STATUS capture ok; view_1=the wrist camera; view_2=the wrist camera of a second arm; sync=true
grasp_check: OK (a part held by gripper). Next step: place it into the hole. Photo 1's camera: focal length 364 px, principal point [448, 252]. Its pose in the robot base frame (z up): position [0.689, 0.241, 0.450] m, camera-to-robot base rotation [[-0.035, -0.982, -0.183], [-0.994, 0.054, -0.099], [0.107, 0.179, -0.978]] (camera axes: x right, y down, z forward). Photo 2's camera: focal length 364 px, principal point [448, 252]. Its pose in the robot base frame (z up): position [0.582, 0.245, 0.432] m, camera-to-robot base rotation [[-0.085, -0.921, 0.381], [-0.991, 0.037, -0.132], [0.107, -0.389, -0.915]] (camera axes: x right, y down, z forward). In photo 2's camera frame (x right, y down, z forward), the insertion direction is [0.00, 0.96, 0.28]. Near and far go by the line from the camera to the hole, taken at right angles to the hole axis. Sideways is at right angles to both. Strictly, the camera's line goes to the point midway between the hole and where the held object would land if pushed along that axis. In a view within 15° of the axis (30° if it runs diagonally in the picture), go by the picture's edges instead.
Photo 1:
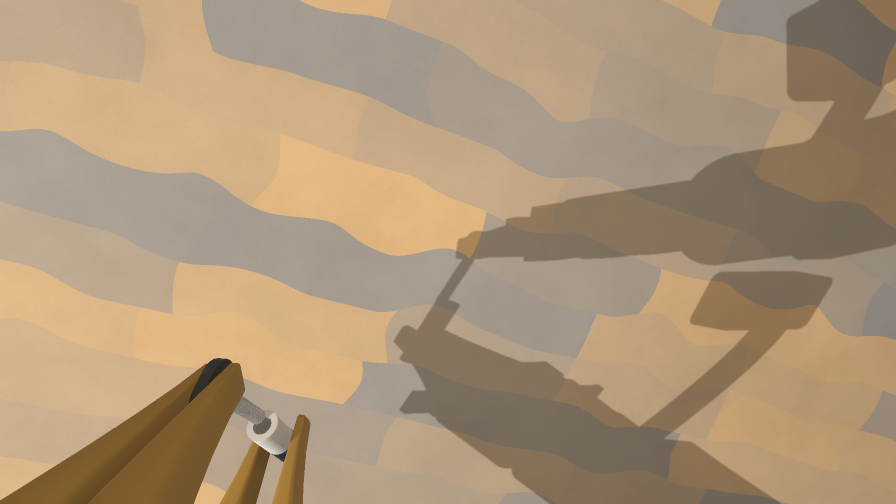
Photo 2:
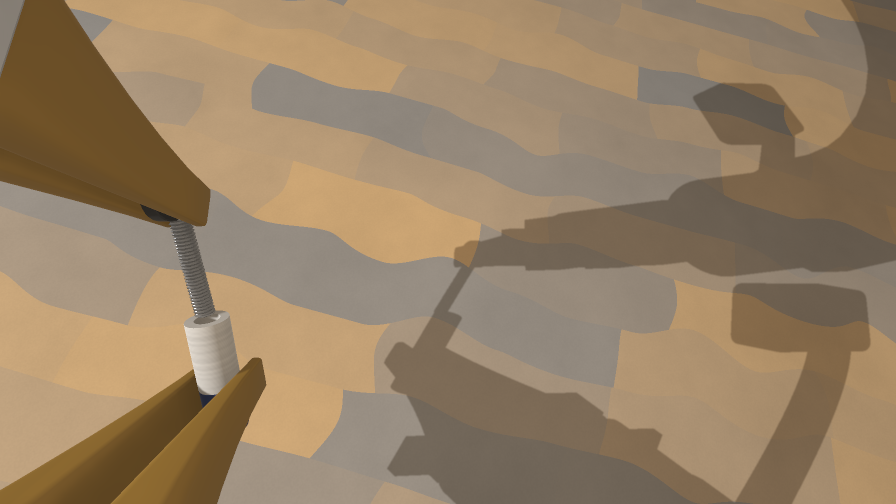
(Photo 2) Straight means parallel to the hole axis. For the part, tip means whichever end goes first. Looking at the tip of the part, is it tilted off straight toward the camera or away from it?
Away

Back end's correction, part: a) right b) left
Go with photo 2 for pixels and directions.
a

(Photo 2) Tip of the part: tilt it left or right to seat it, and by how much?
Left by 3°

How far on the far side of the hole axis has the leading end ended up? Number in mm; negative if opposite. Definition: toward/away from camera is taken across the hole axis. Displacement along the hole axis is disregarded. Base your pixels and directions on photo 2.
+3
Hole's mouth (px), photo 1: [262, 425]
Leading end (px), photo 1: [258, 417]
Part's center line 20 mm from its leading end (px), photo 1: [233, 400]
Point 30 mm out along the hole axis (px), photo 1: [226, 395]
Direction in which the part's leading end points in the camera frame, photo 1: [-0.02, 0.61, 0.79]
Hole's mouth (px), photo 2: [207, 318]
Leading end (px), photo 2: [205, 313]
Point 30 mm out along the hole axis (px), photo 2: [184, 207]
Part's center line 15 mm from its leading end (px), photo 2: [191, 262]
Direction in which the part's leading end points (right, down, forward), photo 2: [0.02, 0.94, 0.33]
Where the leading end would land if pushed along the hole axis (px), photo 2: [205, 314]
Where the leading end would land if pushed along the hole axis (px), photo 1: [259, 417]

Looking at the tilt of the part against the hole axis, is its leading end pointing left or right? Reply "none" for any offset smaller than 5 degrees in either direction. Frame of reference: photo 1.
none

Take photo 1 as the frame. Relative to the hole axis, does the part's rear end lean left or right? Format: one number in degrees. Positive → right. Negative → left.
-1

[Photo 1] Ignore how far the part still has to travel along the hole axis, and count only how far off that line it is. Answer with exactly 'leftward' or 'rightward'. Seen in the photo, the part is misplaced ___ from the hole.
leftward

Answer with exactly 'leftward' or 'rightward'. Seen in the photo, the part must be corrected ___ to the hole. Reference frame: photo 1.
rightward
